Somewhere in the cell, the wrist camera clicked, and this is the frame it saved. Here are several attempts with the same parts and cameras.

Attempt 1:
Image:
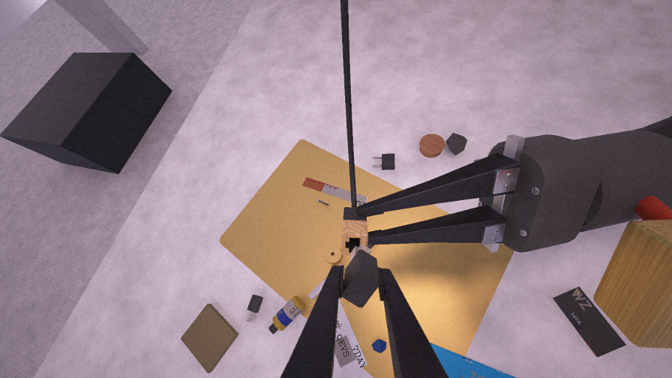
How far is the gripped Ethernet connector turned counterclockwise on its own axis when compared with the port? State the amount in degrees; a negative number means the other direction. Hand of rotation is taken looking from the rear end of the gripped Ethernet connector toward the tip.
-30

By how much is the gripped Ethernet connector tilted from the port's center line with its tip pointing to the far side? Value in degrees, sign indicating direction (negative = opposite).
15

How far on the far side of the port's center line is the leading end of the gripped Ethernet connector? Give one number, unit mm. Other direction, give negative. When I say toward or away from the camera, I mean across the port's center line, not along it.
2.8
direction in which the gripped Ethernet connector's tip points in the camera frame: [0.10, -0.18, 0.98]

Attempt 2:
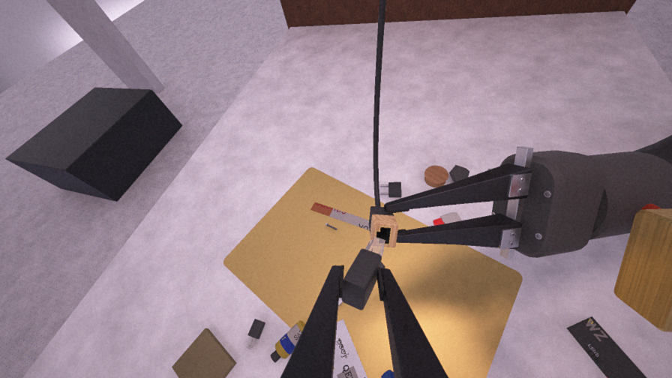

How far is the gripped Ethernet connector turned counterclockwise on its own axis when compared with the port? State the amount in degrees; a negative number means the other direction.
-2

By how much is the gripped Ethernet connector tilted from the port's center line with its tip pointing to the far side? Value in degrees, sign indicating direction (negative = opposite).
-7

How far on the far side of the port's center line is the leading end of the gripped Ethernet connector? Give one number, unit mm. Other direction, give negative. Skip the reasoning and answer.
-3.4
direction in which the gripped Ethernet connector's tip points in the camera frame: [0.45, -0.44, 0.78]

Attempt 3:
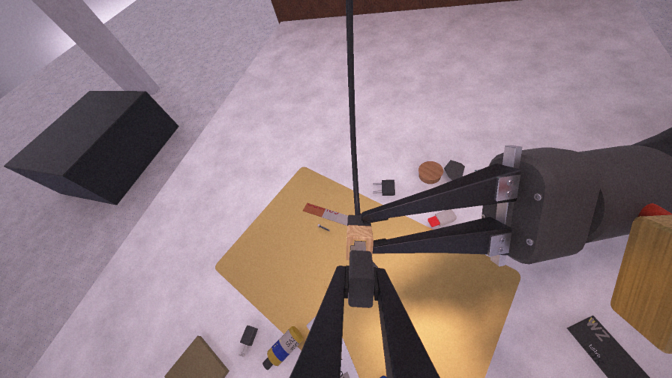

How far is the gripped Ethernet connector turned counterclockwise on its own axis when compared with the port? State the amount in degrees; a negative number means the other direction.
0

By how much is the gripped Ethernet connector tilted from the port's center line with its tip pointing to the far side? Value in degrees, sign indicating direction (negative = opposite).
0

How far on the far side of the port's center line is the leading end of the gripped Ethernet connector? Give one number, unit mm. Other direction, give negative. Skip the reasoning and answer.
0.0
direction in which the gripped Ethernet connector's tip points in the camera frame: [0.07, -0.29, 0.95]

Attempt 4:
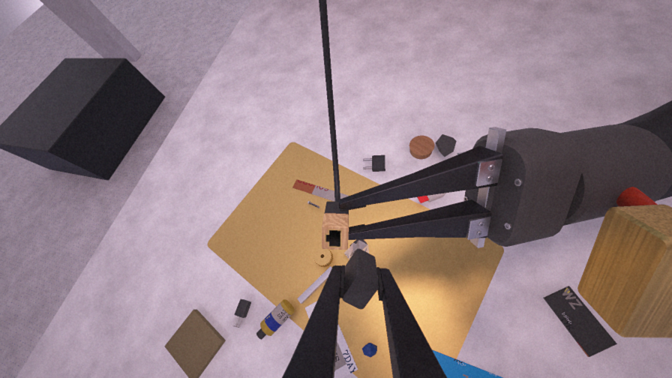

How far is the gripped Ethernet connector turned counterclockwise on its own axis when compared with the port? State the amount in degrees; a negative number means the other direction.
-27

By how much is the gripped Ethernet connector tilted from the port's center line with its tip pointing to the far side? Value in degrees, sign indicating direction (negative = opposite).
7

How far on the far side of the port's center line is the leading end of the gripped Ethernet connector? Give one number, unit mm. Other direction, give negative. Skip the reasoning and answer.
6.7
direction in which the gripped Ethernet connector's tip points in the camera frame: [0.07, -0.29, 0.95]

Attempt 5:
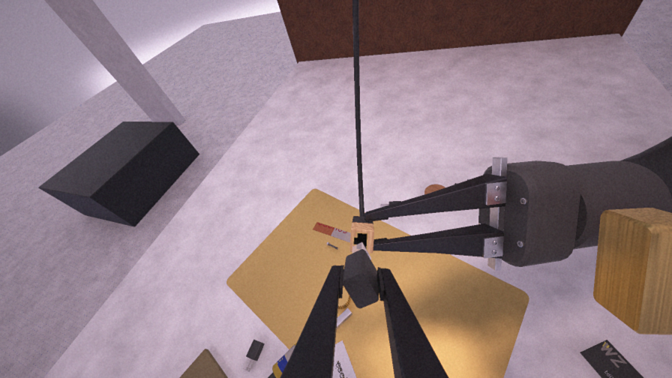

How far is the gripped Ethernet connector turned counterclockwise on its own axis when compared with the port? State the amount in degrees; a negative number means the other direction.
32

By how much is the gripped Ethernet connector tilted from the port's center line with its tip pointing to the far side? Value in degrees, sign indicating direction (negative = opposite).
-3

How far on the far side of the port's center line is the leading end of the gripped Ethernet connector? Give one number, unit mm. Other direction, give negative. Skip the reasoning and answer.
-1.5
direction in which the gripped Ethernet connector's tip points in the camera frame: [0.11, -0.22, 0.97]

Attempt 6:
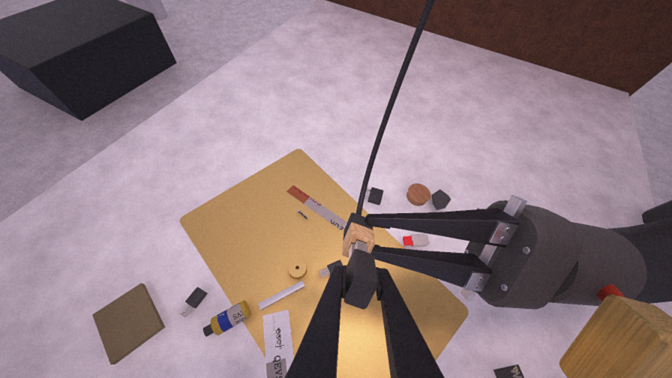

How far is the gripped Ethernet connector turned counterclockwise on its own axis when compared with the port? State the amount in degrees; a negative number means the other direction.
0

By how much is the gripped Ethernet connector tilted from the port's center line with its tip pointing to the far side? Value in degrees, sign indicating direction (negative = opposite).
0

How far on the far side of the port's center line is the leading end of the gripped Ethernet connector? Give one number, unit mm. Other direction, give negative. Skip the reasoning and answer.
-0.1
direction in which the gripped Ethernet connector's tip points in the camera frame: [0.06, -0.29, 0.95]

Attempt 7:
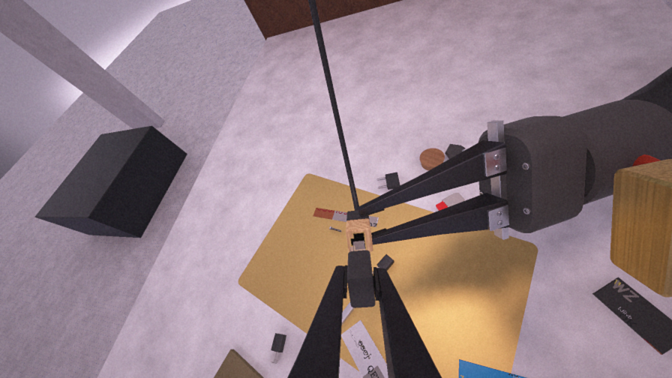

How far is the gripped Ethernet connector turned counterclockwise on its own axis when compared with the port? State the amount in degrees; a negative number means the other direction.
0

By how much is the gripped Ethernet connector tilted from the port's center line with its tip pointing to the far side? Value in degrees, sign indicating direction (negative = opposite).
0

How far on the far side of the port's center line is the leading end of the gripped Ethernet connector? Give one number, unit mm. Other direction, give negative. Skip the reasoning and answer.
0.1
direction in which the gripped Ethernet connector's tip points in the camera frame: [0.07, -0.29, 0.95]

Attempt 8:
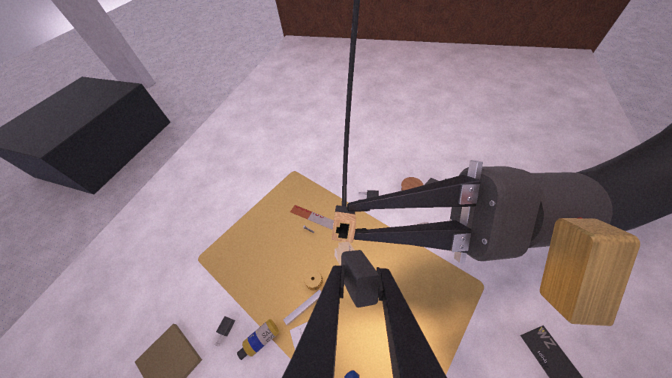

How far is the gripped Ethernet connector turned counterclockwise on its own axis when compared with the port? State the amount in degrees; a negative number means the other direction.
6

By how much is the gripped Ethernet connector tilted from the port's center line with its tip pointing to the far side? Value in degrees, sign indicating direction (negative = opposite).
-2

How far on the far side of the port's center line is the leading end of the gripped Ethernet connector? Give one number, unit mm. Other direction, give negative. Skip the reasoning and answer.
0.0
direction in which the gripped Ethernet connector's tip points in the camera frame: [-0.27, -0.26, 0.93]
